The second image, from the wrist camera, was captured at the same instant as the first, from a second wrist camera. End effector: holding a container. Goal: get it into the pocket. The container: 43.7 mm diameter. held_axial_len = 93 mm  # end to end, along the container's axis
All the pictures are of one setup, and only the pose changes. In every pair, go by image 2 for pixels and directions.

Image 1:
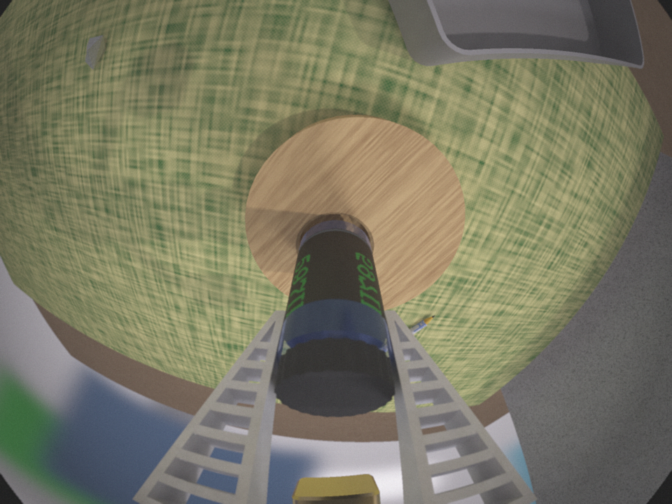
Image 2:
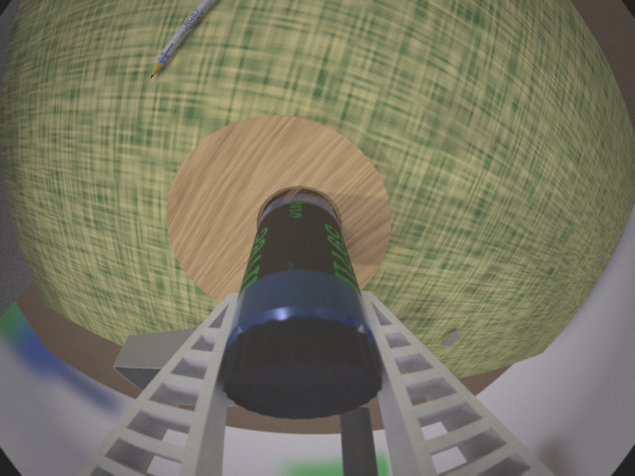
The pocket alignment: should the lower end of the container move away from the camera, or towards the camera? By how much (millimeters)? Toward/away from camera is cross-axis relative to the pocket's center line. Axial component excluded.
0.0 mm
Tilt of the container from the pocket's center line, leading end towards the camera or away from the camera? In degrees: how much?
0 degrees
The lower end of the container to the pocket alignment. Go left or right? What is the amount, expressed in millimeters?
0.2 mm right
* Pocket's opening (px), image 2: (299, 227)

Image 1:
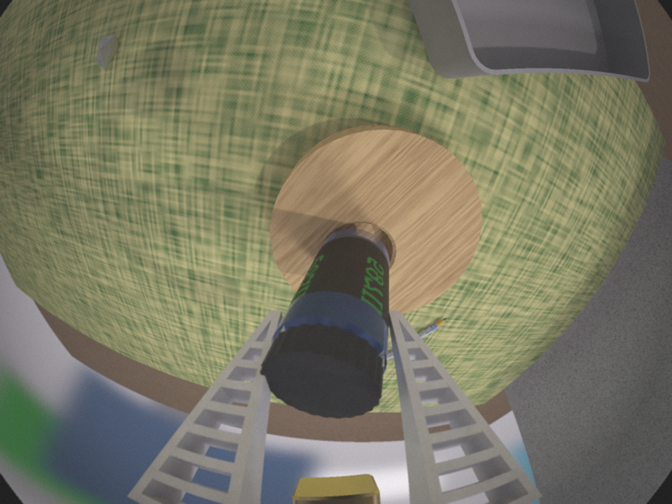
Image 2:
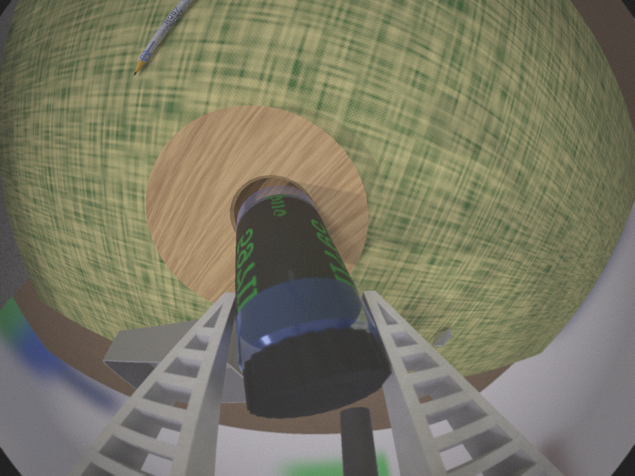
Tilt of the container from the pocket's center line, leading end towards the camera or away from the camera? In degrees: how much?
4 degrees towards
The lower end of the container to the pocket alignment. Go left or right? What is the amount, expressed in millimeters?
3.2 mm left
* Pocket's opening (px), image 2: (272, 217)
